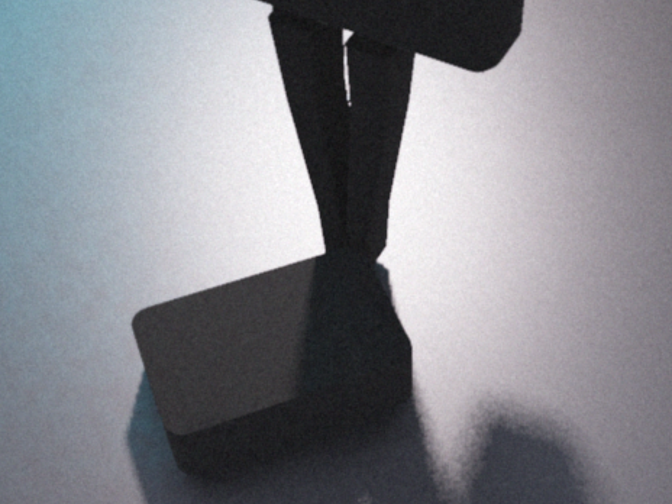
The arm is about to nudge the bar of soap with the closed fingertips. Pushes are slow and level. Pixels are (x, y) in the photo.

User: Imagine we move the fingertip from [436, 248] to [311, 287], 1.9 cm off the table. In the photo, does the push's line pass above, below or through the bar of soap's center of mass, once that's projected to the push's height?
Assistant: Above it

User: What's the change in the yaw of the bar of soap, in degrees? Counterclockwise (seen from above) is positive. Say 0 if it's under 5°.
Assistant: 18
